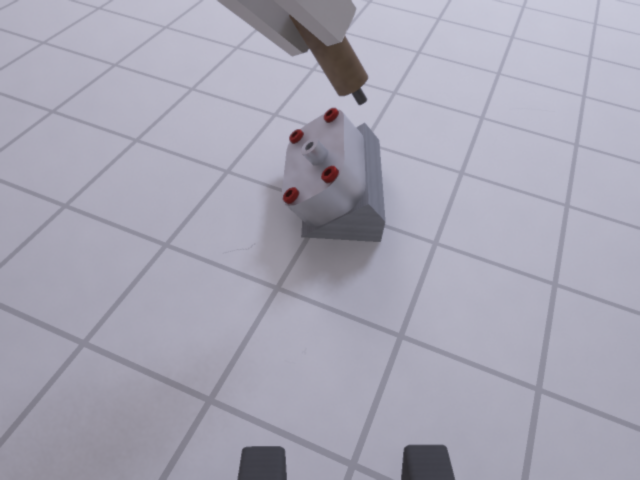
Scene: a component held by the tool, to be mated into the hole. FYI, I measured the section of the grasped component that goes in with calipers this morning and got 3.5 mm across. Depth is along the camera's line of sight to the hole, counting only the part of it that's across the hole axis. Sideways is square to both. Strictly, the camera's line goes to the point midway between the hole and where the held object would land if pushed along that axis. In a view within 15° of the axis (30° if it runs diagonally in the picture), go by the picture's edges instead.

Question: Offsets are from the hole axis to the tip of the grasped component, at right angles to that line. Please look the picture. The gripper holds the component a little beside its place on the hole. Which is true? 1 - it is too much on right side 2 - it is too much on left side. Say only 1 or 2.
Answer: 1

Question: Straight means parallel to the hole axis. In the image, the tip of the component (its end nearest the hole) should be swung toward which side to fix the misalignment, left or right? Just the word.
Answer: right

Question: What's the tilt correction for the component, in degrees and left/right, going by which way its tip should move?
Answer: 8° right

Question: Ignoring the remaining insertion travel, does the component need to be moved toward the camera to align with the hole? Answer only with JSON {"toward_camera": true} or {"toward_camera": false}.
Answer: {"toward_camera": false}

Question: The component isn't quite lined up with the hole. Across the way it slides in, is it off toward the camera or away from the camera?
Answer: toward

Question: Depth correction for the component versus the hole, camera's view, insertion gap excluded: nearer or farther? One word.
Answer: farther

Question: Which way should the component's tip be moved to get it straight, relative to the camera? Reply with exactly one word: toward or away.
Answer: away
